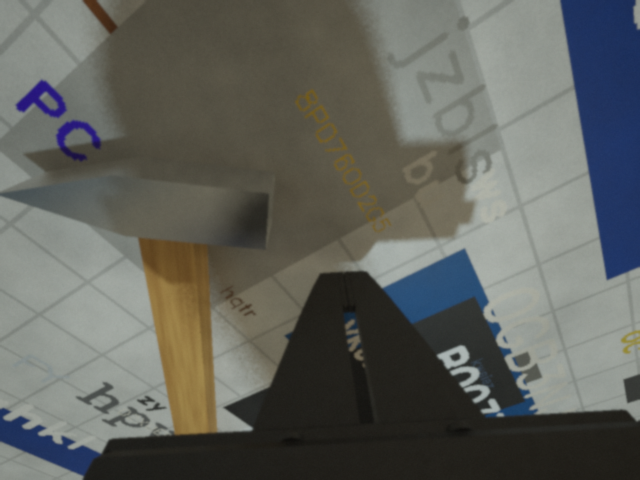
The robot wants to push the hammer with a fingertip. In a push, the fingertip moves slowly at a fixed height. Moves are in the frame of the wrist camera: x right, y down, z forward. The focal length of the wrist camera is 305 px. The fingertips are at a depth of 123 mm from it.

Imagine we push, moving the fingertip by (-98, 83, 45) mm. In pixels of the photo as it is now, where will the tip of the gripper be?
(160, 415)

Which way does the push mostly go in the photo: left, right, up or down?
left

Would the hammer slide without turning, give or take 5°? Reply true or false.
false

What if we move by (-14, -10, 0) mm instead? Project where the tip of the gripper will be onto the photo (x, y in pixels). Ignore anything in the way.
(308, 249)

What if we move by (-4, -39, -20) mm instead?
(335, 166)
